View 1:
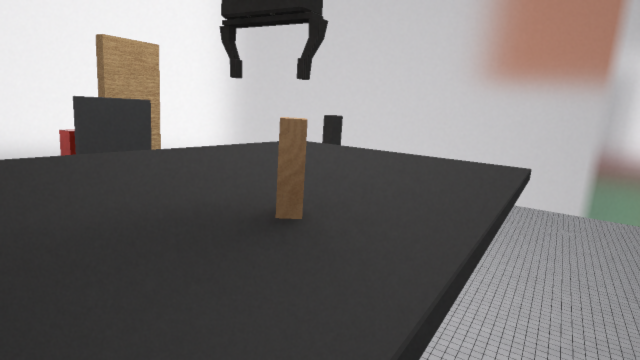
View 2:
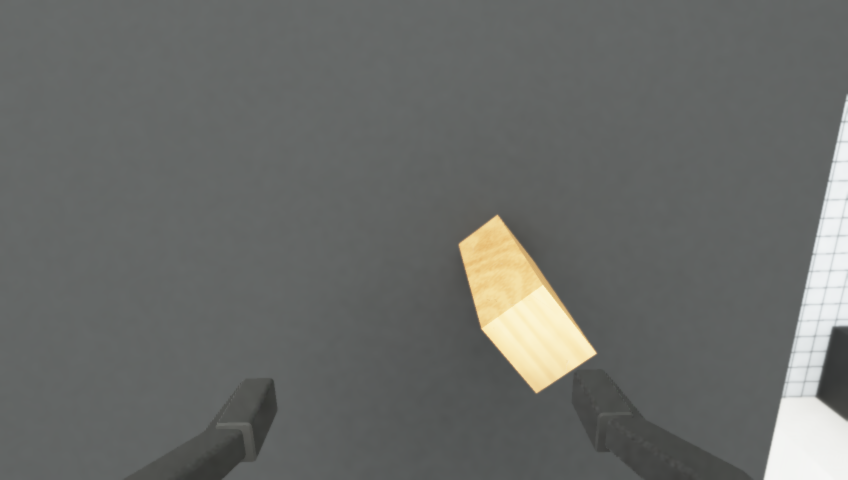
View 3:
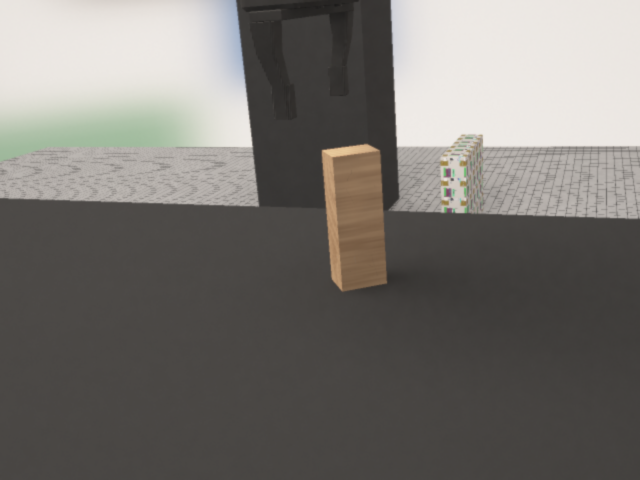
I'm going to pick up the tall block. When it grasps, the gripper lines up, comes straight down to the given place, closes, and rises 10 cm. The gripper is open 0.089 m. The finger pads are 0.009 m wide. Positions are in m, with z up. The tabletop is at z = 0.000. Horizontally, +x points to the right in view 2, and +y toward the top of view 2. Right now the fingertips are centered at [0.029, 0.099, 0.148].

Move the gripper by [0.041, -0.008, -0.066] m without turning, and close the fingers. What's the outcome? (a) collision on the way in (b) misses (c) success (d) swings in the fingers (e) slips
c
